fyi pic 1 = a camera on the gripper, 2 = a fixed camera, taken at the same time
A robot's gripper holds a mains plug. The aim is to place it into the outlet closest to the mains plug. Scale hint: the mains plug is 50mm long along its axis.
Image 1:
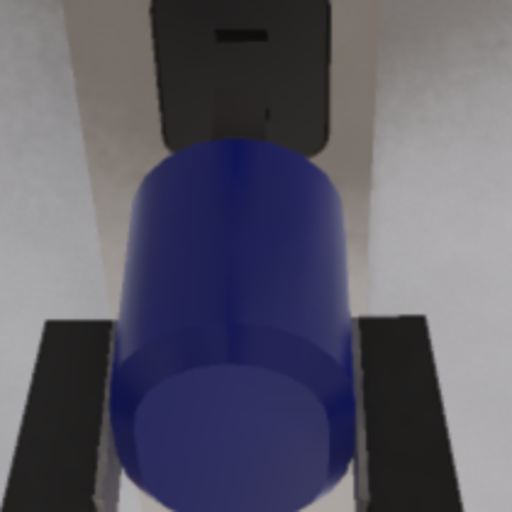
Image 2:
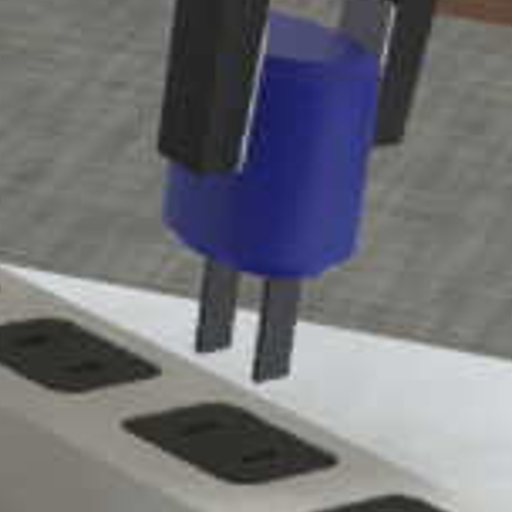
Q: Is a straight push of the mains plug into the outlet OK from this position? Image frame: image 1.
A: Yes. It's lined up and straight, so push it straight in.
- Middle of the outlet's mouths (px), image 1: [243, 76]
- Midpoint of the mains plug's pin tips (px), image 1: [242, 133]
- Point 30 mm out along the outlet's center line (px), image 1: [238, 227]
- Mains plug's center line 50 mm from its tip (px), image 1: [233, 448]
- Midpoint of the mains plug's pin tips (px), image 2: [240, 365]
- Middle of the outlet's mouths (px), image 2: [229, 442]
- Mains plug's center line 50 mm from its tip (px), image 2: [284, 38]
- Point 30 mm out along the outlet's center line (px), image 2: [255, 252]
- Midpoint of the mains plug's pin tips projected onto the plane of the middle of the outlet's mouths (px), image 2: [230, 442]
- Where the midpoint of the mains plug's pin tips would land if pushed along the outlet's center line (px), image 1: [243, 76]
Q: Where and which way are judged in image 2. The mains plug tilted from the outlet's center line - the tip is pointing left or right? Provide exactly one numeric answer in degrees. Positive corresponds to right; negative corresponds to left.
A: 0
